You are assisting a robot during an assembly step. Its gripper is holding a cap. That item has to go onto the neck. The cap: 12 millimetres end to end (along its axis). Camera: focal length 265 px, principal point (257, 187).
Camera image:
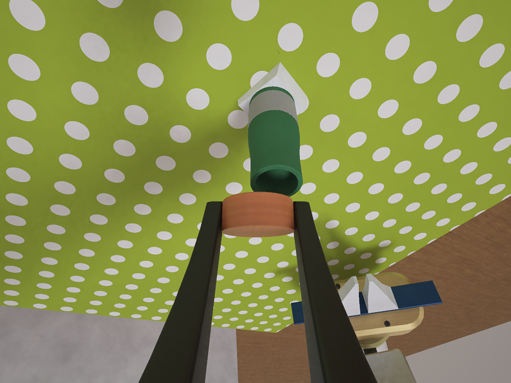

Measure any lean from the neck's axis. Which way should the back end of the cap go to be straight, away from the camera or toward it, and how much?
Toward the camera, 21.6 degrees.
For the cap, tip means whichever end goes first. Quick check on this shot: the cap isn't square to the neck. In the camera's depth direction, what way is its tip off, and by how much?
Toward the camera, 21.6°
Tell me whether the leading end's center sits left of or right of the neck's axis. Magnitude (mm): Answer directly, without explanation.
Left, 8 mm
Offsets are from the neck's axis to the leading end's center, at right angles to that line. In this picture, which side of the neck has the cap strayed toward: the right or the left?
It has strayed toward the left.
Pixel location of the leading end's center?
(257, 202)
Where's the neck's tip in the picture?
(276, 184)
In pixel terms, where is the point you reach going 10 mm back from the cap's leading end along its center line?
(258, 226)
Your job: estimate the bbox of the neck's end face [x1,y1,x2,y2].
[251, 166, 301, 199]
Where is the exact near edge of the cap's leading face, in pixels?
(256, 191)
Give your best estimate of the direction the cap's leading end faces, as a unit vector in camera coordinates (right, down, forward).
[-0.01, -0.95, 0.32]
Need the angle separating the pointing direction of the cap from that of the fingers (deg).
31.1 degrees
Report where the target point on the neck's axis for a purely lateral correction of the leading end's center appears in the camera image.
(277, 202)
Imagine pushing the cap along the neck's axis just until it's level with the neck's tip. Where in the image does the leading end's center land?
(257, 184)
